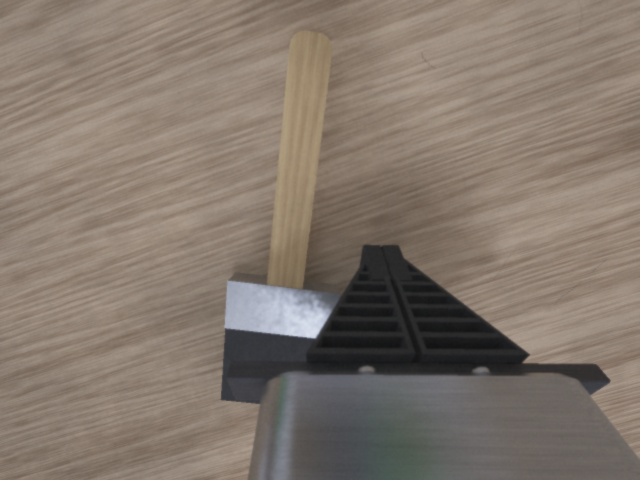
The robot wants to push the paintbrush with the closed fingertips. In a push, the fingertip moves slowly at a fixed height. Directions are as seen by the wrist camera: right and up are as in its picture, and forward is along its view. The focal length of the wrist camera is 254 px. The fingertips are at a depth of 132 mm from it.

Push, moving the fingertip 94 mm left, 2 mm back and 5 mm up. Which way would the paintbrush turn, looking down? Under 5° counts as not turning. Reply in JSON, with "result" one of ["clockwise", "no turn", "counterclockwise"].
{"result": "counterclockwise"}

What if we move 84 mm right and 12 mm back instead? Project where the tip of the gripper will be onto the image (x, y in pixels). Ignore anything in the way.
[561, 260]
